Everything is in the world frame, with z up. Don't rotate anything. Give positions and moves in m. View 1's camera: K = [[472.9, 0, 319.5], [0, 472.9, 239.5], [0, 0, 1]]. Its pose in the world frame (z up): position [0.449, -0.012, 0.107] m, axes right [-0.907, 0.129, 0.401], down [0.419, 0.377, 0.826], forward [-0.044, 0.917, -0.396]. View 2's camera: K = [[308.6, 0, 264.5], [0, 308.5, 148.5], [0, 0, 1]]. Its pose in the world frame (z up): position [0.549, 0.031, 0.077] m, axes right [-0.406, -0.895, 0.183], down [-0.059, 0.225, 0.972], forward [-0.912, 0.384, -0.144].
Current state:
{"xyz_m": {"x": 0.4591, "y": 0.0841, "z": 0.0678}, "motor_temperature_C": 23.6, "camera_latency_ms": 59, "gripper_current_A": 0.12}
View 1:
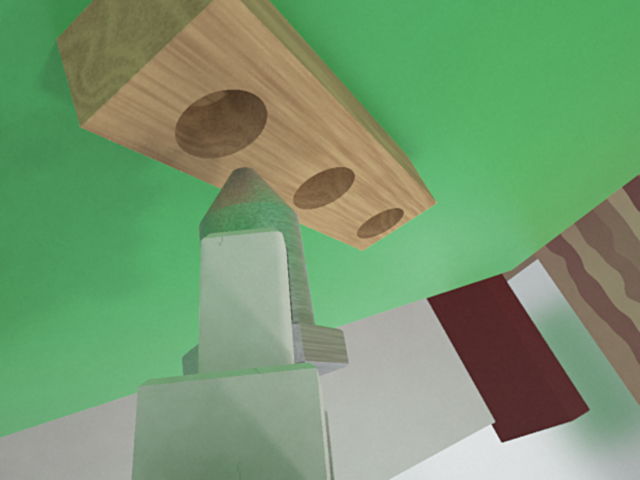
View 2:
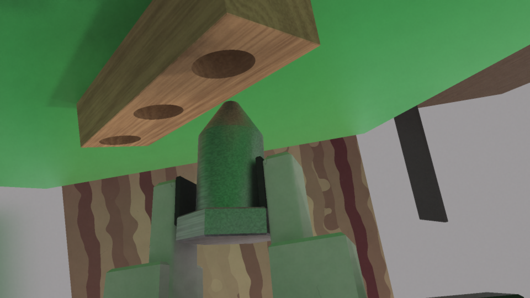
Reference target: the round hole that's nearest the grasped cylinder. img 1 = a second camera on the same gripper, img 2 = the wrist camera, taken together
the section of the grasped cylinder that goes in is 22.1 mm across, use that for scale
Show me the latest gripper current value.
0.12 A
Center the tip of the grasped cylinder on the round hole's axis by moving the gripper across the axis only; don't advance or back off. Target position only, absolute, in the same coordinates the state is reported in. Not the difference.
{"x": 0.4591, "y": 0.0841, "z": 0.0678}
